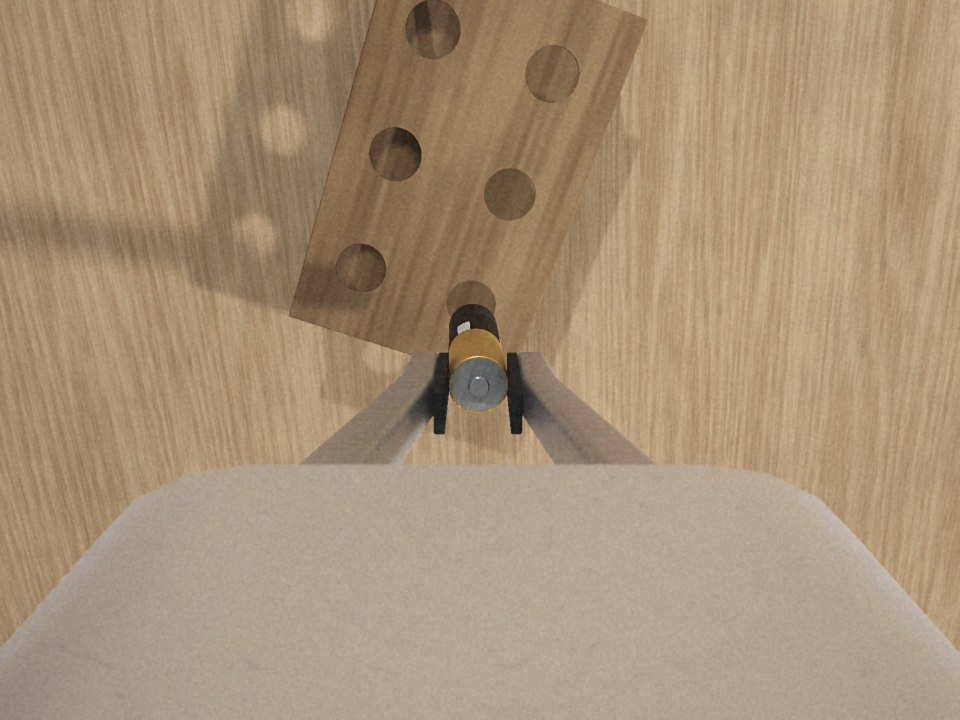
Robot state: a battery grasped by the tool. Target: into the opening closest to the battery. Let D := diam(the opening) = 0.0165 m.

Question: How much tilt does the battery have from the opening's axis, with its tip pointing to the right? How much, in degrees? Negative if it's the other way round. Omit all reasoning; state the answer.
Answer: 0
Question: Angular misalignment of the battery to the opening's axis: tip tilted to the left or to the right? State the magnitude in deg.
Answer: 0°
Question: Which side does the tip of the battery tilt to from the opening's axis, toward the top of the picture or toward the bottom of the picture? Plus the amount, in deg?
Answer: 0°
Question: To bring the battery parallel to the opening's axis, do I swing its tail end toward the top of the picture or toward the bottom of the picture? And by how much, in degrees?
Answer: 0°
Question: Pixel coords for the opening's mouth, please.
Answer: [471, 304]
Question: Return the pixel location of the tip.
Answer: [472, 326]
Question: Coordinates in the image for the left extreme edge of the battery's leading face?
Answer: [448, 326]
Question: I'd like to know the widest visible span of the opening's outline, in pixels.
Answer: 49
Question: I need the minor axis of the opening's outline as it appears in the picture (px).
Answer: 48
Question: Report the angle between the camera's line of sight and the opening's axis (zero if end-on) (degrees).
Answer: 15
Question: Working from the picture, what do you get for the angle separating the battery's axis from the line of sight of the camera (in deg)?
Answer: 16
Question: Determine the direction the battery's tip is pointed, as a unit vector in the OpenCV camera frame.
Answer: [-0.03, -0.31, 0.95]
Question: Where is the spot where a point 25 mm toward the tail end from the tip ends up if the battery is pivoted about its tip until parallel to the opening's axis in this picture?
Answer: [474, 352]
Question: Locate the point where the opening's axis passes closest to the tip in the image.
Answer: [472, 325]
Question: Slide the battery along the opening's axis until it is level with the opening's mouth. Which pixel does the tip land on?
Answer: [471, 305]
